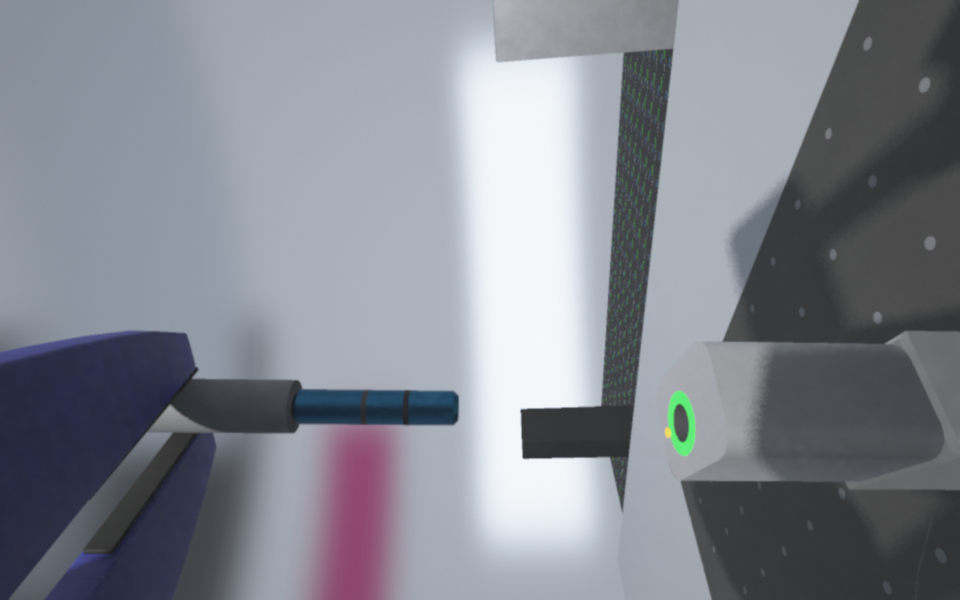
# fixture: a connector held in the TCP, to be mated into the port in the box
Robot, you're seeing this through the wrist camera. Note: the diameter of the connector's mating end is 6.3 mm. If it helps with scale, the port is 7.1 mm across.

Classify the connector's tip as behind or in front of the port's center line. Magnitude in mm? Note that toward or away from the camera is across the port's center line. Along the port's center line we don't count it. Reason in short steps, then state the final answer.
Leading end at (458, 408), port at (681, 422)
Gap along the axis ≈ 41.4 mm
Pushed straight in, it lands at (679, 410)
Its miss has a component of 0.4 px away from the viewer
Scale that way ≈ 2.23 px/mm
Offset = 0.4 / 2.23 = 0.2 mm
=> behind, 0.2 mm
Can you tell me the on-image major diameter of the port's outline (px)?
39 px
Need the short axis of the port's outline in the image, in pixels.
16 px
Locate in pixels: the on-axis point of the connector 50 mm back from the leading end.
(184, 405)
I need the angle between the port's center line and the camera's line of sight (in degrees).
67°
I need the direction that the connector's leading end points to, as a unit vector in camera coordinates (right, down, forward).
[1.00, 0.02, 0.03]
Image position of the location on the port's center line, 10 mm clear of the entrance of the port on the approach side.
(627, 422)
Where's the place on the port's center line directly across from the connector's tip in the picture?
(458, 420)
